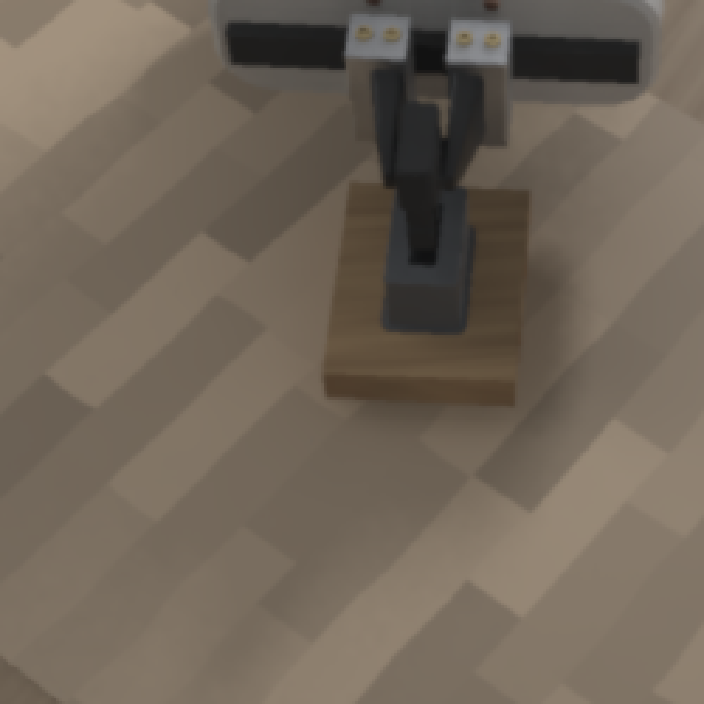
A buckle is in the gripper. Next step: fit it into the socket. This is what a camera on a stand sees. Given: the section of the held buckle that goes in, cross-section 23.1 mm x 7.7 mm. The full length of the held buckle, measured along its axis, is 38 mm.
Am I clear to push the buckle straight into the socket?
Yes. It's lined up and straight, so push it straight in.
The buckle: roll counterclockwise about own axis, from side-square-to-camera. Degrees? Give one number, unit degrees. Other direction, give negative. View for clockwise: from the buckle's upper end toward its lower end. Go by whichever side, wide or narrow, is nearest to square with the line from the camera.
-10
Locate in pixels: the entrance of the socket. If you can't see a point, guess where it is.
(426, 233)
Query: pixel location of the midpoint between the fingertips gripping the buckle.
(418, 184)
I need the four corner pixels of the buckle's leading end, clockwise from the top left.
(415, 192), (441, 193), (435, 249), (408, 248)
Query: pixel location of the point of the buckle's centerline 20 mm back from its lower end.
(421, 177)
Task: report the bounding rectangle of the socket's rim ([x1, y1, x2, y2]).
[408, 200, 443, 266]
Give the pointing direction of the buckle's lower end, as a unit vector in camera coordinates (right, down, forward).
[-0.02, 0.61, 0.79]
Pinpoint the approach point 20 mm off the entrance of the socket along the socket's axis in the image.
(422, 190)
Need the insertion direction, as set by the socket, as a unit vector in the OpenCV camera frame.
[-0.03, 0.61, 0.79]
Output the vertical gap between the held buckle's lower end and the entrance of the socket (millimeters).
6
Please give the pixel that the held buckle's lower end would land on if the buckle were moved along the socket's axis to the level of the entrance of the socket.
(426, 232)
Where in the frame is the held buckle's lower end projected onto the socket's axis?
(425, 221)
